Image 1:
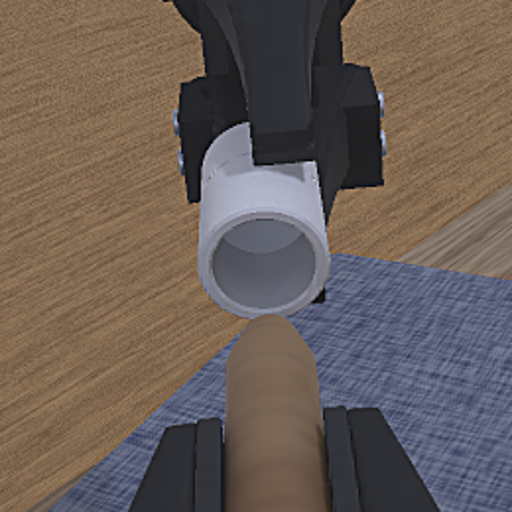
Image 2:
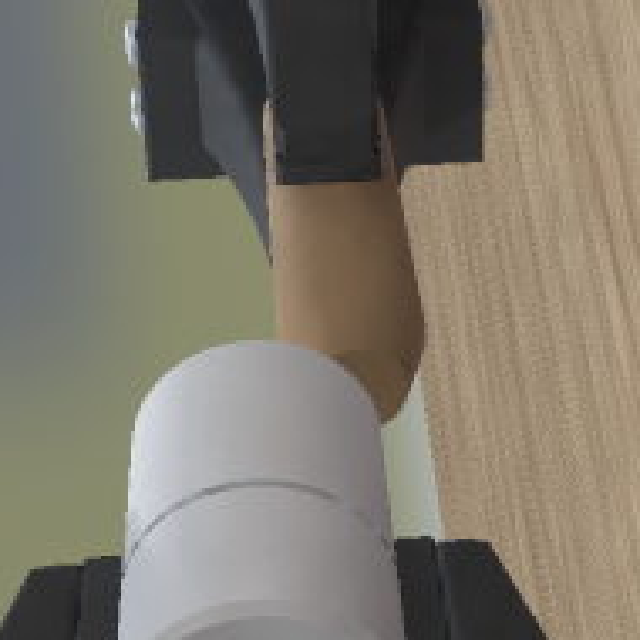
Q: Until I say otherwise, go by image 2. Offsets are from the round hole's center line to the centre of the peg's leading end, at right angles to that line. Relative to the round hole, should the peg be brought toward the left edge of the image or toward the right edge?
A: It should be brought toward the left edge.
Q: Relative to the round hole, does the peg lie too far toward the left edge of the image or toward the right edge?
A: It lies too far toward the right edge.
